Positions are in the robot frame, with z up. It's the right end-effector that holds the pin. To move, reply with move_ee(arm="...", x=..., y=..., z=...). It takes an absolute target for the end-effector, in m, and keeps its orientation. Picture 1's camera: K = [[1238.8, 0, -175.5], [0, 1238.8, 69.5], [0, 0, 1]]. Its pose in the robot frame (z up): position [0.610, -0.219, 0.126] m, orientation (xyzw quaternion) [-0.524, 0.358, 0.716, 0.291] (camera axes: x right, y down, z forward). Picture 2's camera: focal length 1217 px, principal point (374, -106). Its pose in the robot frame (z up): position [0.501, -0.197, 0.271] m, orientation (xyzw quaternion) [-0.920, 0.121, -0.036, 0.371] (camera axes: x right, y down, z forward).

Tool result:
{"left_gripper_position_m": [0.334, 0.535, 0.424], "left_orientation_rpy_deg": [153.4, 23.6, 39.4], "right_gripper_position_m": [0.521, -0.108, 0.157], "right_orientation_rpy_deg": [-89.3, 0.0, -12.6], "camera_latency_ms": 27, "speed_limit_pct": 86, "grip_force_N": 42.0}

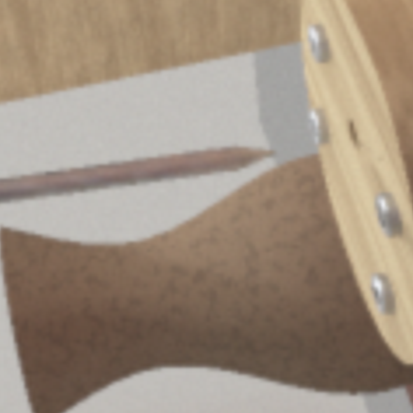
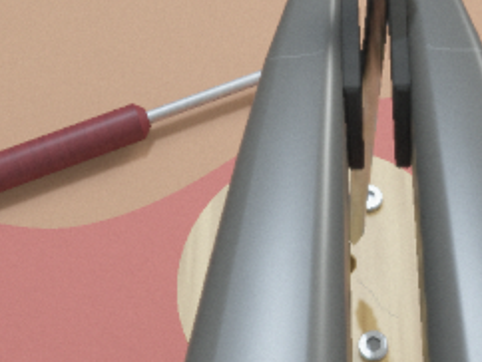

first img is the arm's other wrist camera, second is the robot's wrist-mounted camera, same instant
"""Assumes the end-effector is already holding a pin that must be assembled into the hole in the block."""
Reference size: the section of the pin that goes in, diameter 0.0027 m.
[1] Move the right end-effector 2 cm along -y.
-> move_ee(arm="right", x=0.521, y=-0.128, z=0.157)
